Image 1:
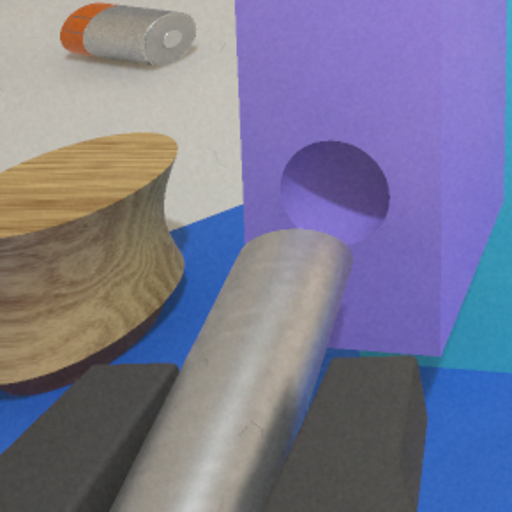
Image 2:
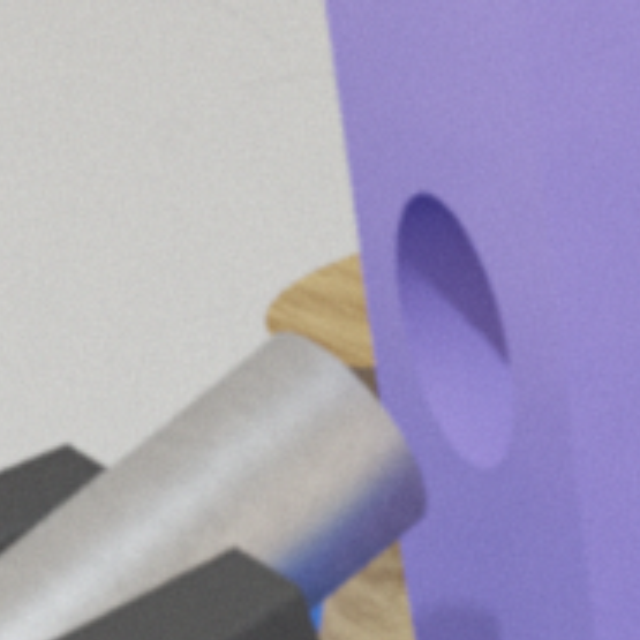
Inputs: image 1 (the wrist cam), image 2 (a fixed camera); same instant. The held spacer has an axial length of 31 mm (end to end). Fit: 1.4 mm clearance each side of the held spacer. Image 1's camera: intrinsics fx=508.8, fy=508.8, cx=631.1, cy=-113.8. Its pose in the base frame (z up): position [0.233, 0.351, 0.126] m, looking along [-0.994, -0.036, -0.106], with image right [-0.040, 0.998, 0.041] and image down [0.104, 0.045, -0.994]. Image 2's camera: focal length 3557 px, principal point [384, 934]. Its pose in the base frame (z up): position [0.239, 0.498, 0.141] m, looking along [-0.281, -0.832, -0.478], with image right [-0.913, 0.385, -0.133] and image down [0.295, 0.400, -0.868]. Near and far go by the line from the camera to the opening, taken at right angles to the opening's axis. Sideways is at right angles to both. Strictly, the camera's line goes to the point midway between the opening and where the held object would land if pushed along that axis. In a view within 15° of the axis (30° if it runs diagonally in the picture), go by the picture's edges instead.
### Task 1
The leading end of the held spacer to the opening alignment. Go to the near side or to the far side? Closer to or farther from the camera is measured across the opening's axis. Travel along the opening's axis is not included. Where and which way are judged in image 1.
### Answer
Near side

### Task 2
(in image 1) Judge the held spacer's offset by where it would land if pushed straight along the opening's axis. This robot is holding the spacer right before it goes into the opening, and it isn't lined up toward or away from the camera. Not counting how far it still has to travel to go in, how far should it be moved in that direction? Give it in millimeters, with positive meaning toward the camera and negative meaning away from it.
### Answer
+3.9 mm

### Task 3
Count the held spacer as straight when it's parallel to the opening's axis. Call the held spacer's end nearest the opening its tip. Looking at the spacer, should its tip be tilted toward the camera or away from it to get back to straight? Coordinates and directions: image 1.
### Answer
away

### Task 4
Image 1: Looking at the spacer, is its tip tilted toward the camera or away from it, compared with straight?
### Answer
toward

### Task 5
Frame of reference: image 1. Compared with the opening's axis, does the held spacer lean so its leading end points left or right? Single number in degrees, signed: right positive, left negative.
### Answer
-21
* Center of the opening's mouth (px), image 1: [334, 193]
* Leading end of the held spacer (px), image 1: [297, 261]
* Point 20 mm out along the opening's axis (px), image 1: [225, 317]
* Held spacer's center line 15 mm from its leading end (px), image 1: [238, 406]
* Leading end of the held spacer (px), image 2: [346, 428]
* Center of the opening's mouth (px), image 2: [452, 331]
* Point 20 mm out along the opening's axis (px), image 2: [146, 415]
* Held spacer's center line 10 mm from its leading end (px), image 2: [225, 528]
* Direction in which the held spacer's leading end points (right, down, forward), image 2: [0.72, -0.64, 0.26]
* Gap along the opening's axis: 0.0075 m
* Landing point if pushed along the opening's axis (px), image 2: [457, 397]
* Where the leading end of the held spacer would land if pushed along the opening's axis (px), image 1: [331, 220]
